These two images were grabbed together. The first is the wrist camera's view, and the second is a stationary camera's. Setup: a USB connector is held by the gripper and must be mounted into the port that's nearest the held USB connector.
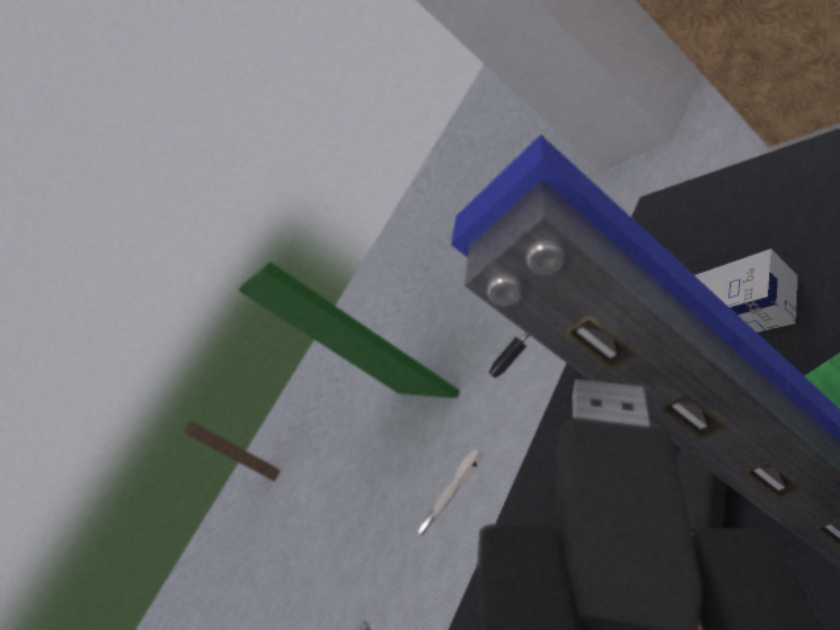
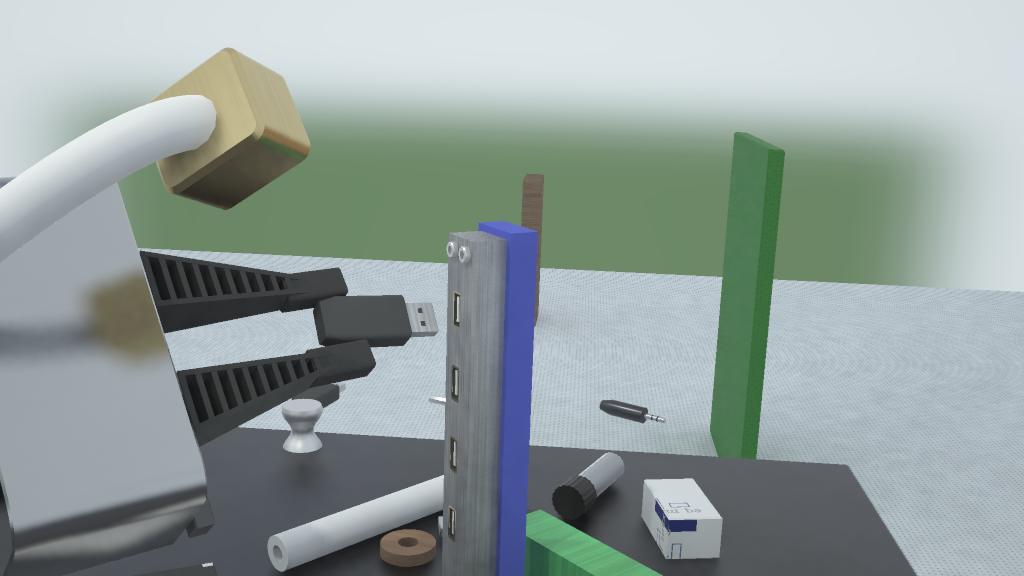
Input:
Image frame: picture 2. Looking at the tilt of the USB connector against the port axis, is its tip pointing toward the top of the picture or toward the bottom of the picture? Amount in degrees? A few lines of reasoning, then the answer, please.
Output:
Tip at (433, 319)
30 mm back along its center line: (356, 321)
If it were straight, that would be at (356, 327)
The difference has a component of 5.5 px toward the top of the picture
At about 2.83 px/mm, that's 5.5 / 2.83 = 1.9 mm
Its rear end leans asin(1.9 / 30) = 4° that way, so its tip points toward the bottom of the picture
Final answer: down, 4°
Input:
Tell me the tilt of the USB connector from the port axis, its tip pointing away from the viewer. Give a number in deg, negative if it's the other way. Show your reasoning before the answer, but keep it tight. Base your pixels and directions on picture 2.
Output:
Tip at (433, 319)
30 mm back along its center line: (356, 321)
If it were straight, that would be at (356, 327)
The difference has a component of 0.7 px toward the viewer
At about 0.99 px/mm, that's 0.7 / 0.99 = 0.7 mm
Its rear end leans asin(0.7 / 30) = 1° that way, so its tip points away from the viewer
Final answer: +1
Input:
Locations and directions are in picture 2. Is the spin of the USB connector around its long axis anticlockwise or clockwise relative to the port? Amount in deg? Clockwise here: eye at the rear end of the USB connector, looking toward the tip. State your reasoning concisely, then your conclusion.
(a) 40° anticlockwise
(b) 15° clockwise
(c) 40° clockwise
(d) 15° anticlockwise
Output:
Across its tip, its midline runs from (429, 304) to (436, 333)
Matched to the port, that would run from (434, 303) to (432, 335)
So it's rolled about 40° anticlockwise
Final answer: a
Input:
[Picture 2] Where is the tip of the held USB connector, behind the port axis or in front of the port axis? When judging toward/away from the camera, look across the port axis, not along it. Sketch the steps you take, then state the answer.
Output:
Picture 2: tip at (433, 319), port at (456, 309)
Picture 1: tip at (607, 391), port at (600, 343)
Let g be the gap along the axis, d the offset away from picture 2's camera, and s the offset downward in picture 2
s ≈ 2.6 mm
In picture 2 it looks 9.0 mm out along the axis: 0.9 g + 0.44 d = 9.0
In picture 1 it looks -0.1 mm across the axis (right is positive): -0.64 d + 0.77 s = -0.1
Solving: g = 8.4 mm, d = 3.3 mm
Final answer: behind
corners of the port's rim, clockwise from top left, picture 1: (569, 332), (588, 319), (632, 354), (612, 366)
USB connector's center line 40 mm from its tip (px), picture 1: (628, 608)
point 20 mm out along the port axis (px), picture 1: (613, 426)
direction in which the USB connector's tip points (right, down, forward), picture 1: [0.18, -0.59, 0.79]
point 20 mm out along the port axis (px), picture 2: (407, 314)
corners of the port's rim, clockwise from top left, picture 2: (454, 292), (460, 295), (459, 327), (453, 324)
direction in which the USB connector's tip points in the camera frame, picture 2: [0.86, -0.01, 0.51]
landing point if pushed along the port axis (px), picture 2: (453, 317)
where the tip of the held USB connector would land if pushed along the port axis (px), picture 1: (602, 359)
